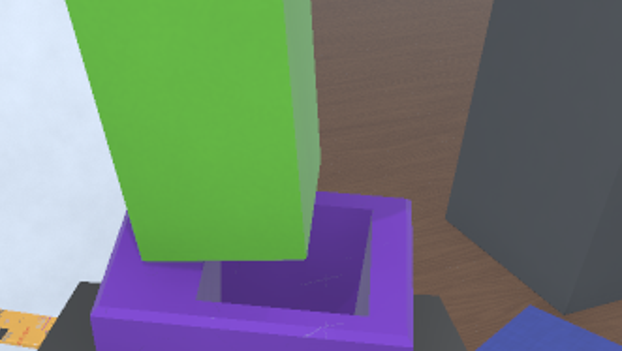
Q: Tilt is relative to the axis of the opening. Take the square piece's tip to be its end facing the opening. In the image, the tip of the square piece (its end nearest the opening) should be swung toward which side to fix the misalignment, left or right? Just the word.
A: left

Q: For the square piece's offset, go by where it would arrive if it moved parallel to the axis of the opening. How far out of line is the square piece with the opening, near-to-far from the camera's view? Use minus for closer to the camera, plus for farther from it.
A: +7 mm

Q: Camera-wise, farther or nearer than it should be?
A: Farther

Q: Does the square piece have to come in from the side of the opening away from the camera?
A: Yes

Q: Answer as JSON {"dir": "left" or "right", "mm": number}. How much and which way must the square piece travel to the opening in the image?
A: {"dir": "right", "mm": 9}

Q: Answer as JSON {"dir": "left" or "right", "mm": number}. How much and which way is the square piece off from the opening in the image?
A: {"dir": "left", "mm": 9}
